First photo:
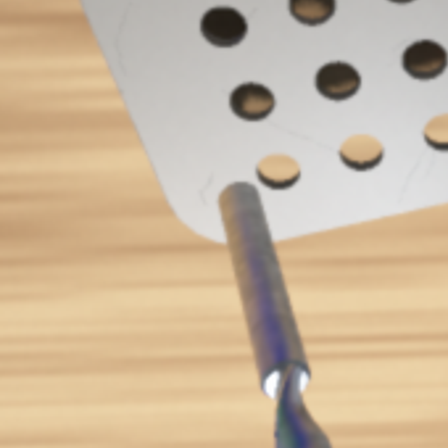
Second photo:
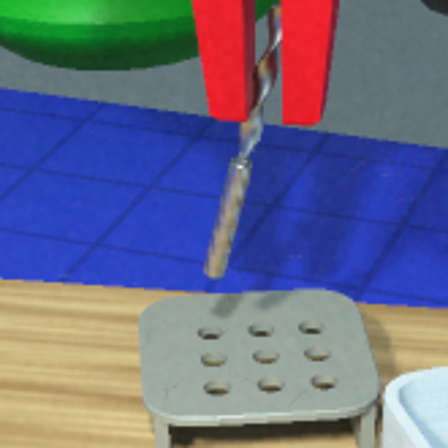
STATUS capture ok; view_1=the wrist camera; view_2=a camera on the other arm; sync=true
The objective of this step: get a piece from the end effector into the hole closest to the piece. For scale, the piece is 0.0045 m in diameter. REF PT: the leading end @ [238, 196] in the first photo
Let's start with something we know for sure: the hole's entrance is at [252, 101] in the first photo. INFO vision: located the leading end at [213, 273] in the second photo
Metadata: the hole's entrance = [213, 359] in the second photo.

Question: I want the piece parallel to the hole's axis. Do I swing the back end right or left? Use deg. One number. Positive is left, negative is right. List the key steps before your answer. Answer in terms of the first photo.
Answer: Leading end at [238, 196]
30 mm back along its center line: [296, 419]
If it were straight, that would be at [205, 427]
The difference has a component of 88.9 px right
At about 12.11 px/mm, that's 88.9 / 12.11 = 7.3 mm
Its back end leans asin(7.3 / 30) = 14° that way, so its leading end points left
So: +14
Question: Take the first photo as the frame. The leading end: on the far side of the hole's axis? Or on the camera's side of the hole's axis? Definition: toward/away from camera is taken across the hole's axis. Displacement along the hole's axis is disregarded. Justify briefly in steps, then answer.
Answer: The first photo: leading end at [238, 196], hole at [252, 101]
The second photo: leading end at [213, 273], hole at [213, 359]
Let g be the gap along the axis, d the offset away from the first photo's camera, and s the offset to the right in the first photo
s ≈ -0.1 mm
In the first photo it looks 10.1 mm out along the axis: 0.55 g + 0.83 d = 10.1
In the second photo it looks 17.5 mm out along the axis: 0.85 g - 0.49 d - 0.19 s = 17.5
Solving: g = 20.0 mm, d = -1.1 mm
So: Camera's side
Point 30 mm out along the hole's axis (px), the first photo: [228, 268]
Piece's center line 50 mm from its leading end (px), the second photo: [272, 46]
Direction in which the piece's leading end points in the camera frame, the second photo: [-0.22, 0.74, 0.64]
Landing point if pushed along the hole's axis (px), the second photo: [215, 357]
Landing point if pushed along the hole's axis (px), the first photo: [252, 94]
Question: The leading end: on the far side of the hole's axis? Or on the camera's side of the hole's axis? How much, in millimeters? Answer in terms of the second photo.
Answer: Far side, 1.0 mm
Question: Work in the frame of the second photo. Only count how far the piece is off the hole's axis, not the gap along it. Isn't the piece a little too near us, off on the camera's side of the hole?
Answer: No
